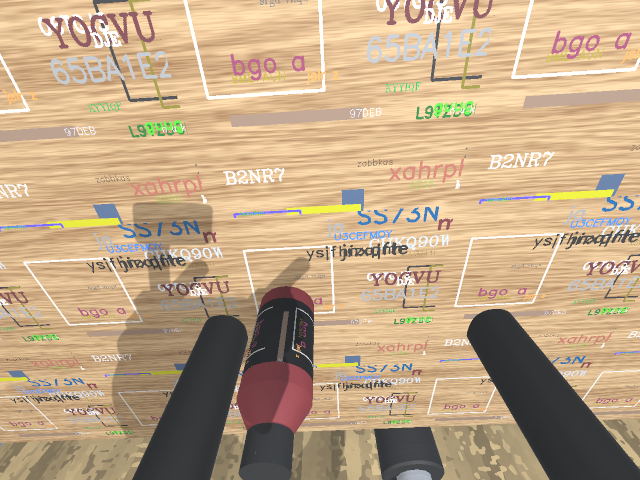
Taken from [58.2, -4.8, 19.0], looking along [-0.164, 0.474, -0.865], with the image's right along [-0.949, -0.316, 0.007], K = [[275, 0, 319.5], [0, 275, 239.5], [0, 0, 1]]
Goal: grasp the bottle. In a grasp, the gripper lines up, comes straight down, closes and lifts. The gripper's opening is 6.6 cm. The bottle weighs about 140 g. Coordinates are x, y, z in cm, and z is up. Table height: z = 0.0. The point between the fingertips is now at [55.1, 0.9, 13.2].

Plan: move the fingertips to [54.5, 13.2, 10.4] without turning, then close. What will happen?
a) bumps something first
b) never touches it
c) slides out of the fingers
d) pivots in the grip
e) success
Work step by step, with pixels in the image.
Open fingertips: [227, 430] and [336, 428]
Their height above the table: 10.4 cm
Way in: clear.
The fingers overlap it by 2.2 cm from their tips.
Width at the pads: 3.0 cm
Once gripped, the pads press on it about 15° from head-on.
Weight: about 140 g
Center of mass: [280, 357], 0.1 cm horizontally from the middle of where it's gripped
The pads can hold that.
Answer: e

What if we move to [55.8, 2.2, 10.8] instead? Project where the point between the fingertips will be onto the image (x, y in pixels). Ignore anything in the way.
[320, 297]

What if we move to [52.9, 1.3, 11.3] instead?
[401, 308]

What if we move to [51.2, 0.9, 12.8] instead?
[461, 343]

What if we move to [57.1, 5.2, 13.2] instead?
[261, 395]

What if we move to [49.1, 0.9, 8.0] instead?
[454, 272]

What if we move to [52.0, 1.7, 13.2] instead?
[432, 363]

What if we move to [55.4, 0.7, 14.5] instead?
[355, 357]
